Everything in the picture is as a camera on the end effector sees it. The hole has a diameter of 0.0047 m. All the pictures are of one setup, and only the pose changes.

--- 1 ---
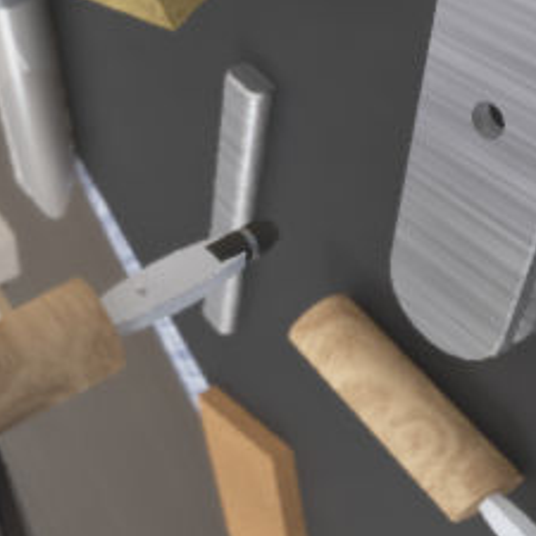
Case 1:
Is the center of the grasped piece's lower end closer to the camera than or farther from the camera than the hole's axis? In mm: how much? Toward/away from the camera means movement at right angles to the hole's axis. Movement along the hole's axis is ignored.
farther, 1.7 mm

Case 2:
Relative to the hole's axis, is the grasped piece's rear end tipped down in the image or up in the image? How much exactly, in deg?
0°

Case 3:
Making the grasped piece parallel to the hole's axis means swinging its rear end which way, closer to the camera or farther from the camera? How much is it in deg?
0°
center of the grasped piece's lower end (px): (272, 229)
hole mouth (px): (487, 120)
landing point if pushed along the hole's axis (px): (476, 121)
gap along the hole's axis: 27.8 mm

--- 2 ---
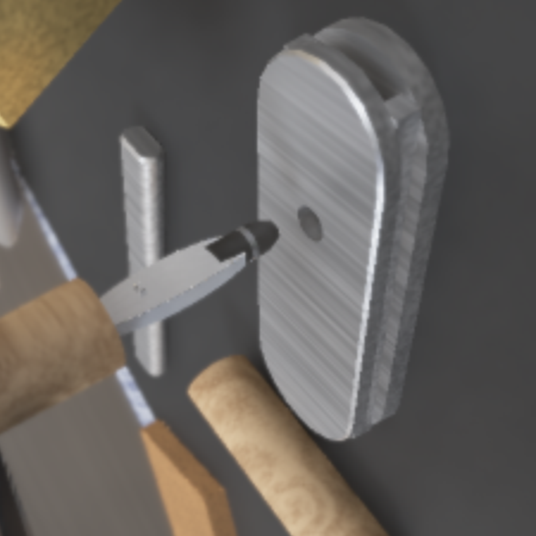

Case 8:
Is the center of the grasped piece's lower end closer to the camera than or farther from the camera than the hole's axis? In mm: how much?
farther, 0.4 mm

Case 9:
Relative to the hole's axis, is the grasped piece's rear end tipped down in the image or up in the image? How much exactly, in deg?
down, 1°

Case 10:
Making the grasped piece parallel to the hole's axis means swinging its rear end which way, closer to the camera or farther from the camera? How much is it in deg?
farther, 2°
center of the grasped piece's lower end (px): (272, 229)
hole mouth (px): (310, 223)
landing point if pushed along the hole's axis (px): (303, 213)
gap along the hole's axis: 4.0 mm

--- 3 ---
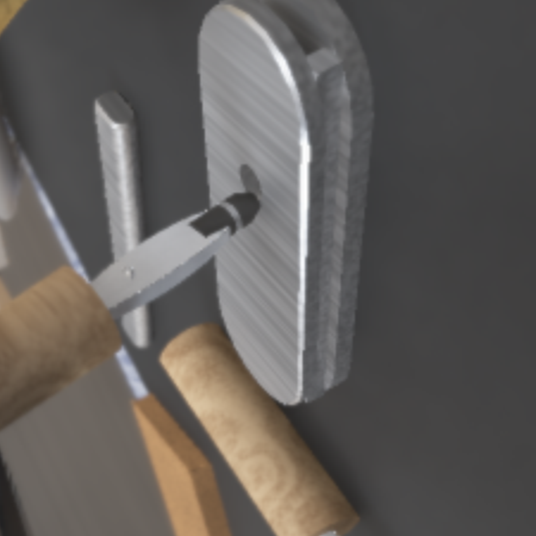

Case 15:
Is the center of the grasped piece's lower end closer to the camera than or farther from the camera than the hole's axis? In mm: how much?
farther, 0.8 mm

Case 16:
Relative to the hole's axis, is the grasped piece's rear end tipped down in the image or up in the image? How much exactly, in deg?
down, 7°

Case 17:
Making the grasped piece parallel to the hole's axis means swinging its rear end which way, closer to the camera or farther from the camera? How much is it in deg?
farther, 6°
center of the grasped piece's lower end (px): (253, 201)
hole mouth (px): (250, 182)
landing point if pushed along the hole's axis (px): (255, 199)
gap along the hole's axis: 0.3 mm

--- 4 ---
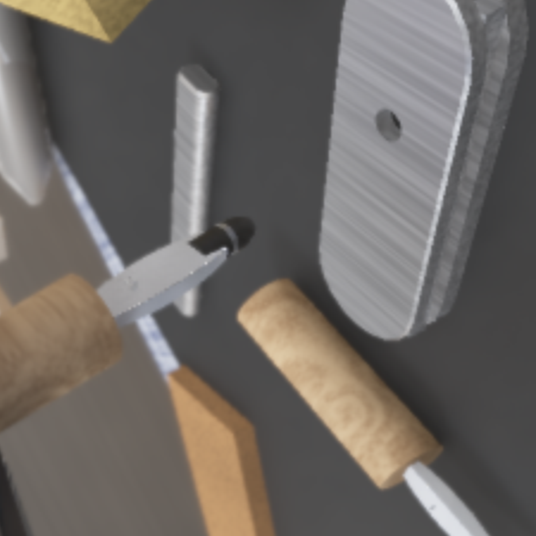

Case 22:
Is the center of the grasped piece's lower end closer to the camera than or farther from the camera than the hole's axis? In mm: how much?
closer, 6.1 mm

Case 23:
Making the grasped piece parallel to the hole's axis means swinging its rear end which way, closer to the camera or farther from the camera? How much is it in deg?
farther, 7°
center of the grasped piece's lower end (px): (248, 225)
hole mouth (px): (388, 125)
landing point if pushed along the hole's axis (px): (426, 130)
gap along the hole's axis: 25.2 mm
